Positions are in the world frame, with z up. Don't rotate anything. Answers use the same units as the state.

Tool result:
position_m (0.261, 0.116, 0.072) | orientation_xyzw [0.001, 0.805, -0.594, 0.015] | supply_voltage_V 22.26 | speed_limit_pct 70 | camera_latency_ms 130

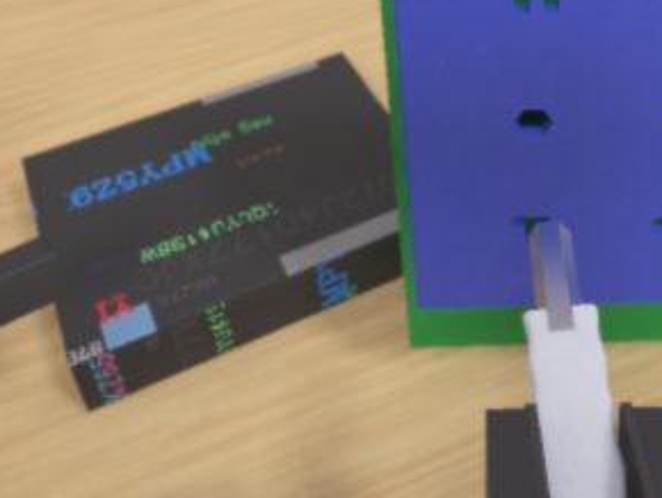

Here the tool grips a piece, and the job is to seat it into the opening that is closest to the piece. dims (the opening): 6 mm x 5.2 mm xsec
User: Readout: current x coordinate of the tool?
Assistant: 0.261
